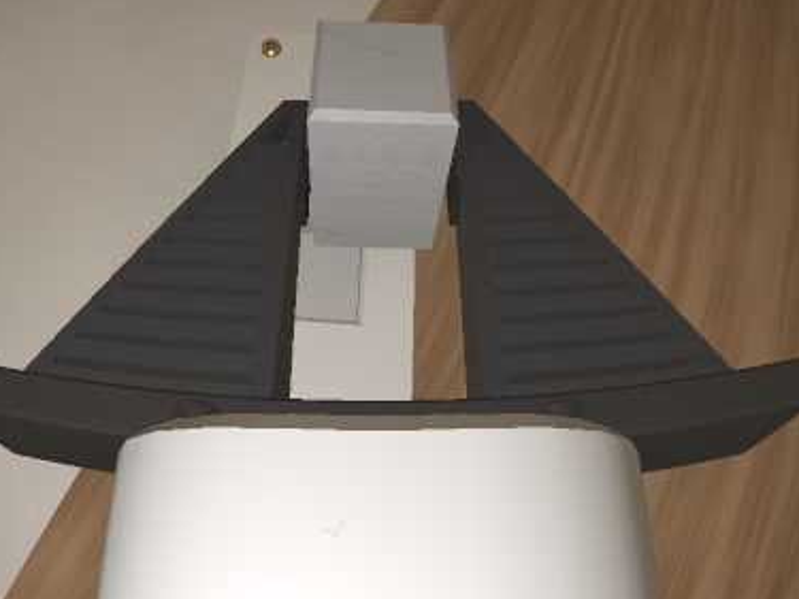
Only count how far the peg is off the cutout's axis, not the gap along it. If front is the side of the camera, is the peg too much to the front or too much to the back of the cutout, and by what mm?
Too much to the back, 7.3 mm.

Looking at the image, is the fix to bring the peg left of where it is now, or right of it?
The fix is to bring it left.

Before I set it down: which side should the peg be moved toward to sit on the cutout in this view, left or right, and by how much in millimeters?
Left, 13.9 millimeters

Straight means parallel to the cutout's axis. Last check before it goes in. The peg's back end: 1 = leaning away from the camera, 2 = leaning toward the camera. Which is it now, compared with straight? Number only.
1
